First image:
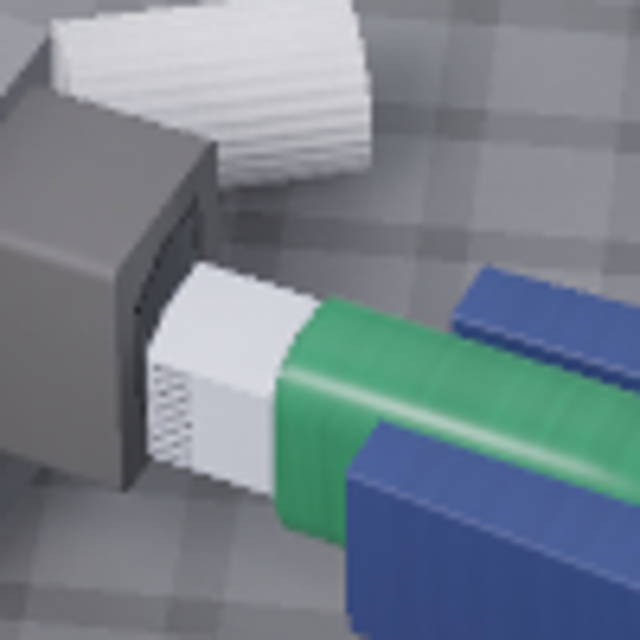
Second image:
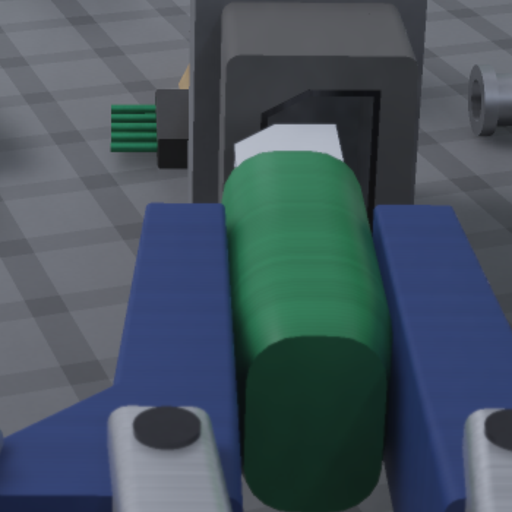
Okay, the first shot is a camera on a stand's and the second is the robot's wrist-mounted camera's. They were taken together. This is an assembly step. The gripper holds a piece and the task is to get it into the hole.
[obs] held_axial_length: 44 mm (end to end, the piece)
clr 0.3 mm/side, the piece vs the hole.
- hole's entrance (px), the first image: (169,316)
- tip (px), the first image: (173,368)
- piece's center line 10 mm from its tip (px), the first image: (286,405)
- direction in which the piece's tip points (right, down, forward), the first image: [-0.85, -0.19, 0.48]
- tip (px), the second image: (282,190)
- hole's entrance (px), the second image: (318,166)
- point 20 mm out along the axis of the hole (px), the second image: (334,256)
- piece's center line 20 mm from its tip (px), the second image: (295,283)
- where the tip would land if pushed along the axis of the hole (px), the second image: (281,182)
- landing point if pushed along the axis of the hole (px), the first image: (151,360)
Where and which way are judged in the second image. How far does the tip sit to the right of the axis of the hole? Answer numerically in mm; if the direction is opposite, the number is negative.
-4
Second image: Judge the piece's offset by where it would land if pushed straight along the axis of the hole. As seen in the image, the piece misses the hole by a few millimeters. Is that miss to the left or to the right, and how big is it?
To the left, 4 mm
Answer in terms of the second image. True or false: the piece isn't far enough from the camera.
False
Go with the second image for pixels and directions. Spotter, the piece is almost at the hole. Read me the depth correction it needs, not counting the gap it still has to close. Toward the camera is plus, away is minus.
+1 mm
